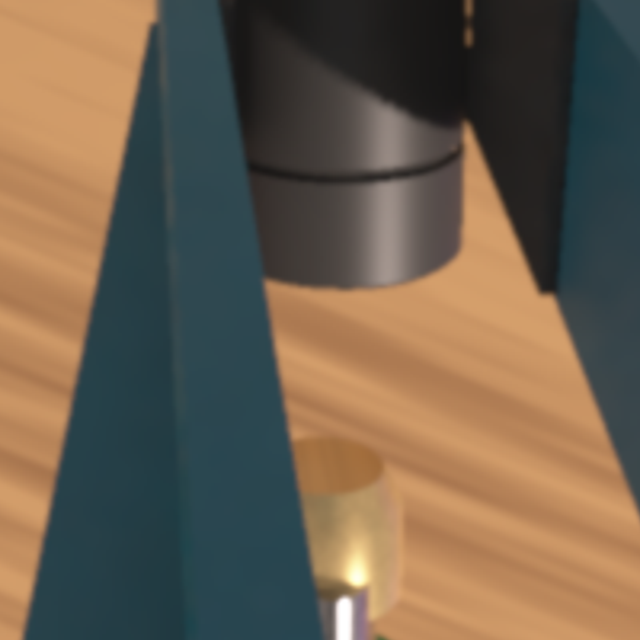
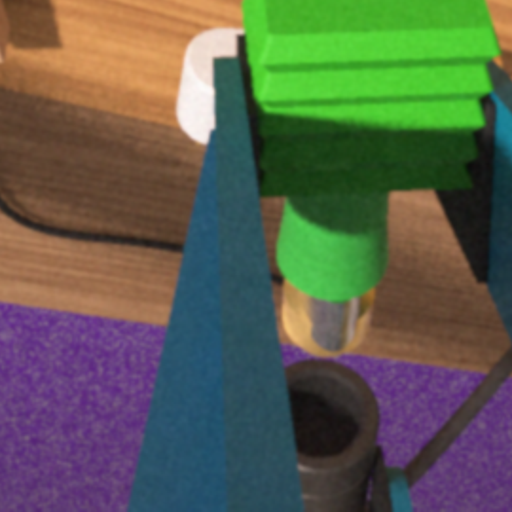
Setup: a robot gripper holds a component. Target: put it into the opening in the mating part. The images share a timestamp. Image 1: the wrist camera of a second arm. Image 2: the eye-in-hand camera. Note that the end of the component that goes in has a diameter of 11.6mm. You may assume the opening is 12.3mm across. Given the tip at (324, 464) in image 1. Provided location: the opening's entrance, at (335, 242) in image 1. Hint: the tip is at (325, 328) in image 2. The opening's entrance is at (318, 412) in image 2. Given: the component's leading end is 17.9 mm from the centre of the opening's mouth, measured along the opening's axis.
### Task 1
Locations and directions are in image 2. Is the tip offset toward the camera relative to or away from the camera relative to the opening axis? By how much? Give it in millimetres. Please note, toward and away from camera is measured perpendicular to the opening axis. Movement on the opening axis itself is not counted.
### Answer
away, 2.3 mm

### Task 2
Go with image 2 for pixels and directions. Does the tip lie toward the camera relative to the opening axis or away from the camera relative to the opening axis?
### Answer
away

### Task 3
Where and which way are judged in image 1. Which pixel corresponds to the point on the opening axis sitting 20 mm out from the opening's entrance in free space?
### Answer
(332, 506)

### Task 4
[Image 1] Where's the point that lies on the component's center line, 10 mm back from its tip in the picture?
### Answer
(322, 589)

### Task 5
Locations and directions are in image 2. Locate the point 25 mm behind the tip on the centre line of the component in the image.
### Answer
(336, 210)

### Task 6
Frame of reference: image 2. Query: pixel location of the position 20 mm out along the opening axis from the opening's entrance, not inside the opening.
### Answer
(325, 335)

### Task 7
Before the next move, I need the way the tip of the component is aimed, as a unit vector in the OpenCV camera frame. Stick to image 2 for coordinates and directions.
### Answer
[-0.02, 0.73, 0.68]

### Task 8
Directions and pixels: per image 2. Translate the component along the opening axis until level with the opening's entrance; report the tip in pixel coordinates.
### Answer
(319, 397)

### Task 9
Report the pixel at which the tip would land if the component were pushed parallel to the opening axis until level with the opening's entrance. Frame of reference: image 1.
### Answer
(326, 230)
